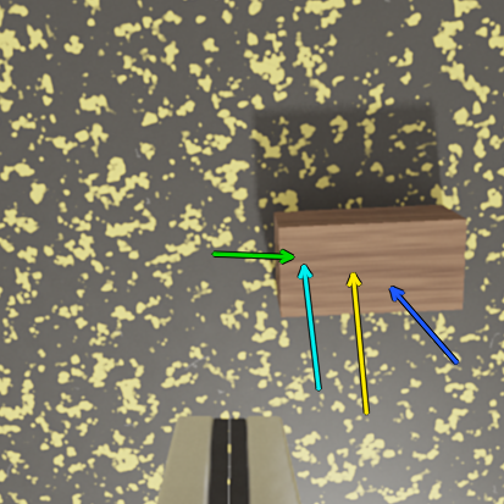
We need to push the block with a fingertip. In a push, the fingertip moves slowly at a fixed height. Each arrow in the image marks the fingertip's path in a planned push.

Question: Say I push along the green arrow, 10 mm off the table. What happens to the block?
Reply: It slides along with almost no turn.

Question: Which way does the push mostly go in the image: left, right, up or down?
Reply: right

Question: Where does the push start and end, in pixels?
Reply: From [214, 254] to [291, 256]
